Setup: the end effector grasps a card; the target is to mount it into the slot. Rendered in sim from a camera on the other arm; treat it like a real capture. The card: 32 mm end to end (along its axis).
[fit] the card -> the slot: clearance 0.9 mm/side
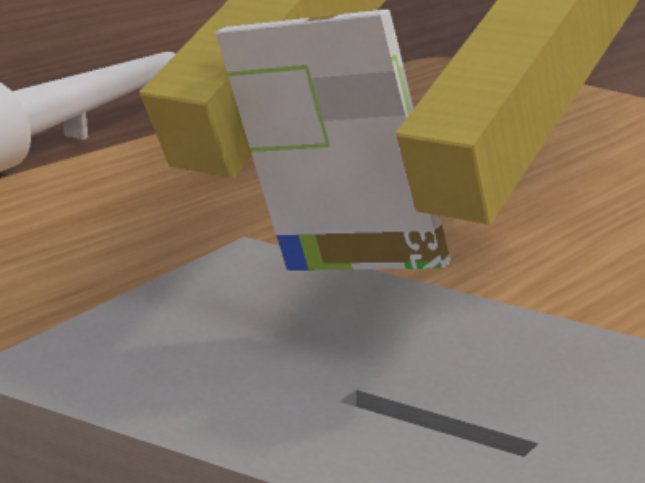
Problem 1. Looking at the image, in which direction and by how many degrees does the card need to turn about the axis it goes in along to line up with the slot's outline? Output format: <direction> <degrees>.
clockwise 2

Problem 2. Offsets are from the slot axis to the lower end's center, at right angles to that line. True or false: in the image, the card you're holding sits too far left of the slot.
True

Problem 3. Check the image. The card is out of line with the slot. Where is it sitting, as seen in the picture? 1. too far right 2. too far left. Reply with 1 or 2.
2

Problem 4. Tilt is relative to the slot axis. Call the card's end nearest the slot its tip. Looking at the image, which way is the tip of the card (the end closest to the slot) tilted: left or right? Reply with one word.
right

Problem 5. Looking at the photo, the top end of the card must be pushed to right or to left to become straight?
right

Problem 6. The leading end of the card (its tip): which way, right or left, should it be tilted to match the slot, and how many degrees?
Left, 15°

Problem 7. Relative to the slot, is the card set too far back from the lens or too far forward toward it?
Too far back from the lens, 19.9 mm.

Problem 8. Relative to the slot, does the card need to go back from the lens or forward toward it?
Forward toward the lens, 19.9 mm.

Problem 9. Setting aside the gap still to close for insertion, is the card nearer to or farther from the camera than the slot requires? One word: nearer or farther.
farther
